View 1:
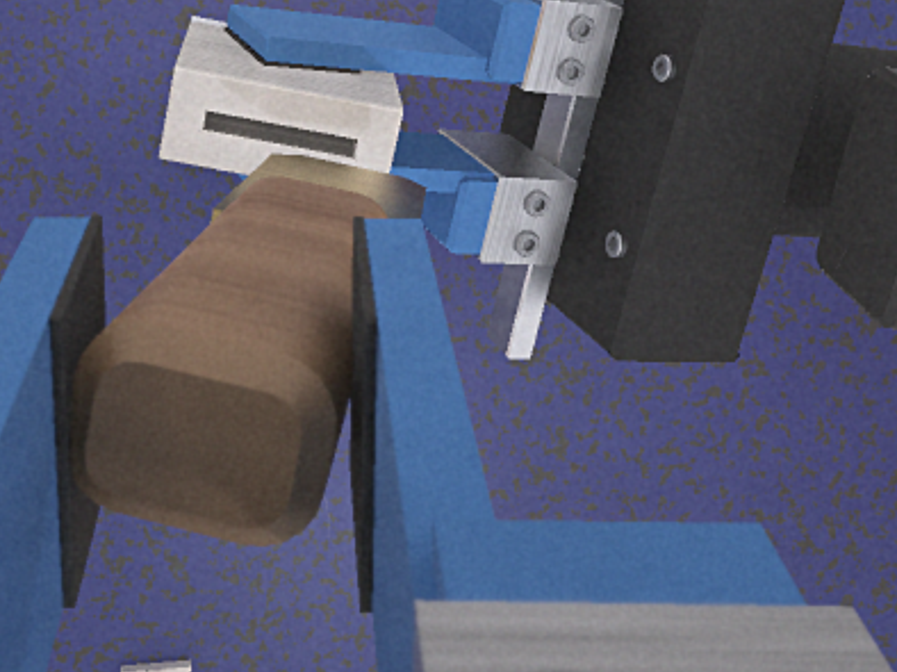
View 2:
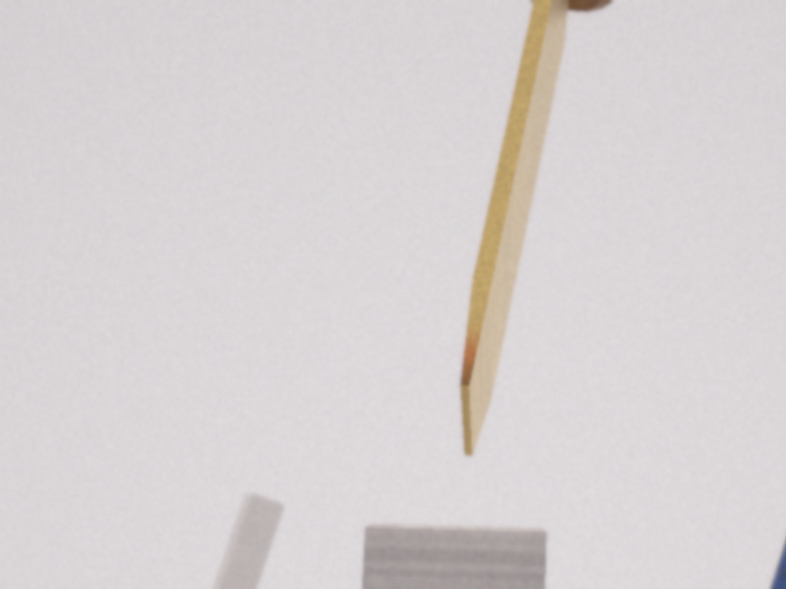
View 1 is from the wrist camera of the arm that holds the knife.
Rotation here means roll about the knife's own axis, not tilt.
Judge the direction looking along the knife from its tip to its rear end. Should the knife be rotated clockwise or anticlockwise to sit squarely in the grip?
clockwise
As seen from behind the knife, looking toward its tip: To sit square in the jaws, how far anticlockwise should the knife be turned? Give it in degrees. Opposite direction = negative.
11
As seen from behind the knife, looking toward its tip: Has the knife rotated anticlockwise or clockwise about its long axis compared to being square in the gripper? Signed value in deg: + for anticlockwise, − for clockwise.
-11
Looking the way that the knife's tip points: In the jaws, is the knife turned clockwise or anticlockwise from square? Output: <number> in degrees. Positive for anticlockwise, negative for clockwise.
-11
